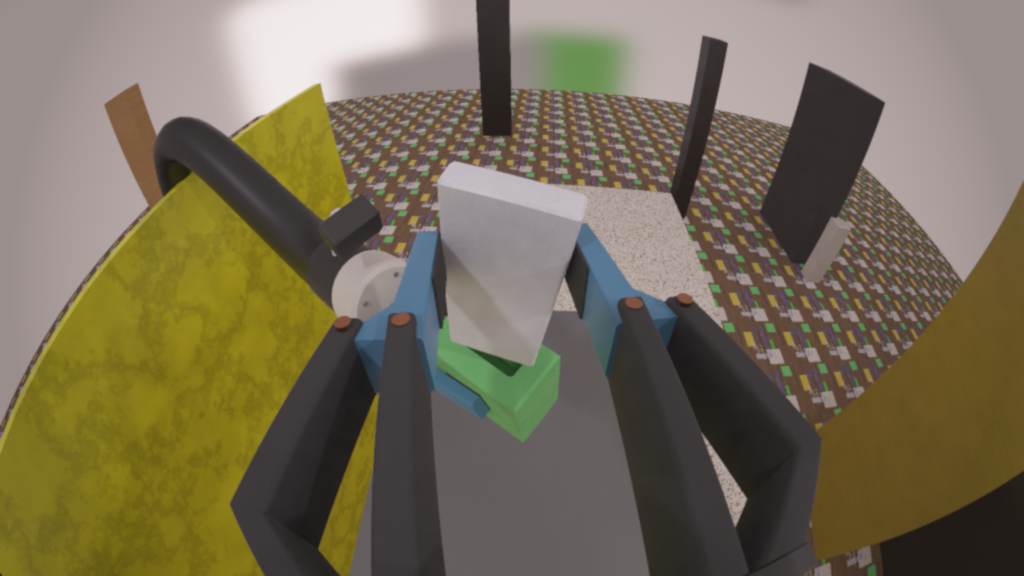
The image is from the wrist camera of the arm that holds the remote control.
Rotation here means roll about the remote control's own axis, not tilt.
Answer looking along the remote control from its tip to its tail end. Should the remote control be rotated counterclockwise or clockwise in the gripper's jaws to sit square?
Clockwise

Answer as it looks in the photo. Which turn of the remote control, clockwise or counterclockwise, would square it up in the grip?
Counterclockwise

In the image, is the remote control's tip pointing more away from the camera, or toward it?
Away

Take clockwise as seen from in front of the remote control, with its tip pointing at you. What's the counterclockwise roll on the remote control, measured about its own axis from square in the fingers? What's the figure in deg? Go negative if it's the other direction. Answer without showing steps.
22

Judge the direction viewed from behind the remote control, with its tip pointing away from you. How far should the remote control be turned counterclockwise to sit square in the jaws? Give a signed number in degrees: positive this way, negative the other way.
22
